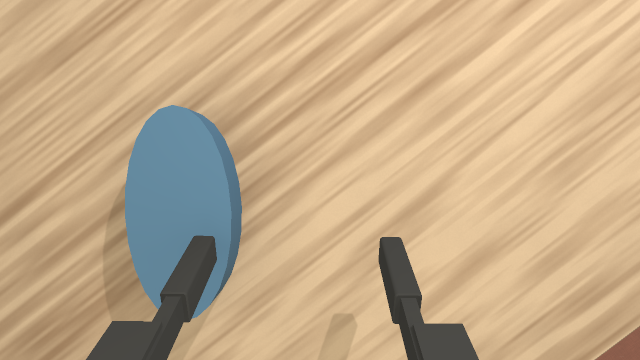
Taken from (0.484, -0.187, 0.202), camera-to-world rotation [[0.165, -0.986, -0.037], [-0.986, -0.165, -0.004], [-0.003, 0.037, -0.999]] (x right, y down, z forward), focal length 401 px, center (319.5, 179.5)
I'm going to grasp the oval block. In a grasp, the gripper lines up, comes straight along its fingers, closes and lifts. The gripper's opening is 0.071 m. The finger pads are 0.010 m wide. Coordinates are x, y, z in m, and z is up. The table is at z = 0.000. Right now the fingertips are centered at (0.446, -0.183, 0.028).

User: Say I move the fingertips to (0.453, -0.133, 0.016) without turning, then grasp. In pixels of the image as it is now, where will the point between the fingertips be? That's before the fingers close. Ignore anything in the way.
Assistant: (195, 211)

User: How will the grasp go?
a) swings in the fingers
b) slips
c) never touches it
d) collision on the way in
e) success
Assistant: e

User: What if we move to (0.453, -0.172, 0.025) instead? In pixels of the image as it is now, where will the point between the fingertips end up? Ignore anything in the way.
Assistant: (276, 227)

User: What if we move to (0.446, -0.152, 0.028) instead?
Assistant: (227, 237)

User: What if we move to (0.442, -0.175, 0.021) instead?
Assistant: (280, 252)

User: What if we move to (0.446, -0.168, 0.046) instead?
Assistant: (256, 252)

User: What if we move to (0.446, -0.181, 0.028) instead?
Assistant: (293, 248)

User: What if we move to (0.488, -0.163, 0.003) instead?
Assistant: (275, 148)
